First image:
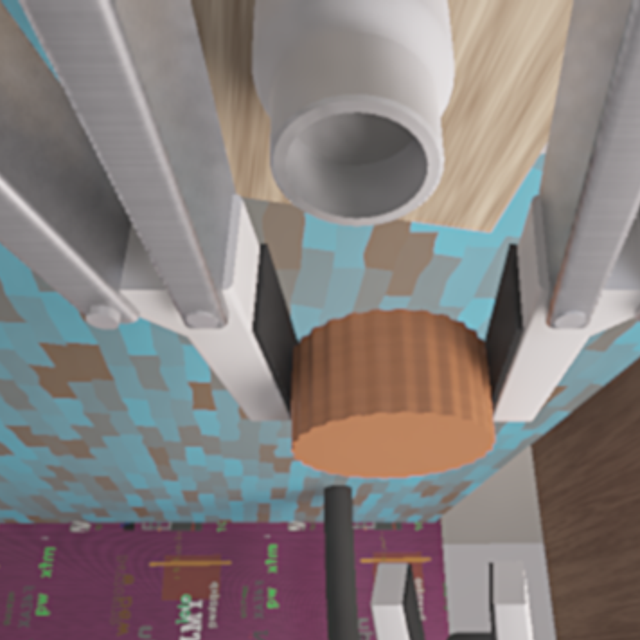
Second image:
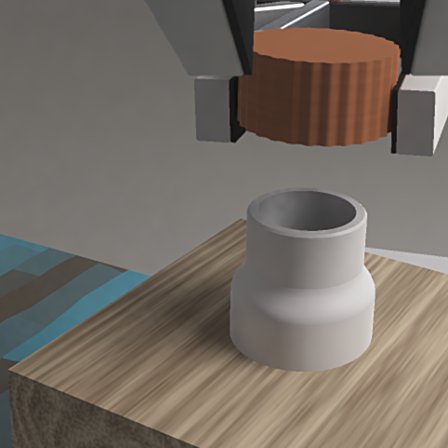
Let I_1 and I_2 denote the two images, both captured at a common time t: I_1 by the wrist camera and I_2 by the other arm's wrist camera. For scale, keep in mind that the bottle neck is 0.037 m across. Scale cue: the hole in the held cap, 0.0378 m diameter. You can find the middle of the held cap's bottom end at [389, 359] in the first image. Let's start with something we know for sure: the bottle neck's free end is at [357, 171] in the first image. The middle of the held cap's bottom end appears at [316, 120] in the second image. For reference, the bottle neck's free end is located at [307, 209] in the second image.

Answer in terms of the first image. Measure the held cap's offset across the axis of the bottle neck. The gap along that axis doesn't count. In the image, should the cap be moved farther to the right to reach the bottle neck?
No
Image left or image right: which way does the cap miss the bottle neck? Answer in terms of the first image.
Image right
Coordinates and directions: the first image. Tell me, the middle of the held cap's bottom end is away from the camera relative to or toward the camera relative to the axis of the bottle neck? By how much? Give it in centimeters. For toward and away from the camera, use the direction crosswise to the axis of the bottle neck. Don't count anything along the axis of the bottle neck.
away, 1.93 cm
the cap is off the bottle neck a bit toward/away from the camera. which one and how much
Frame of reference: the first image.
away, 19.3 mm
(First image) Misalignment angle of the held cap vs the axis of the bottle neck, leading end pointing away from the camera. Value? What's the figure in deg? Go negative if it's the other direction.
-0.1
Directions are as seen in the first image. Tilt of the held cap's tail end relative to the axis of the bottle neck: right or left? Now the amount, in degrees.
left, 0.2°
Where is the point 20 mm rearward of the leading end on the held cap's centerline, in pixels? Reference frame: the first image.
[393, 443]
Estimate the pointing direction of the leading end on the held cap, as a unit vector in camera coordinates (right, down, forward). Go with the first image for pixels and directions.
[-0.05, -0.94, 0.34]
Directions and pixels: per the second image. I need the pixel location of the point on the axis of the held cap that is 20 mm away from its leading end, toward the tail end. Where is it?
[319, 49]
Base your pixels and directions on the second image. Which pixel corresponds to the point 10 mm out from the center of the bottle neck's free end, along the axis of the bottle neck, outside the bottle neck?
[309, 179]
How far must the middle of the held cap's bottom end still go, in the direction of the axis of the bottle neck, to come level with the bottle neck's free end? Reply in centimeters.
3.52 cm
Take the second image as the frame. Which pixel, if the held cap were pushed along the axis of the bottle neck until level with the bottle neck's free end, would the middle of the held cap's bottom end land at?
[309, 238]
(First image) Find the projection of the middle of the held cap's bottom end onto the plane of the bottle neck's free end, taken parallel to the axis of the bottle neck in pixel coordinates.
[383, 229]
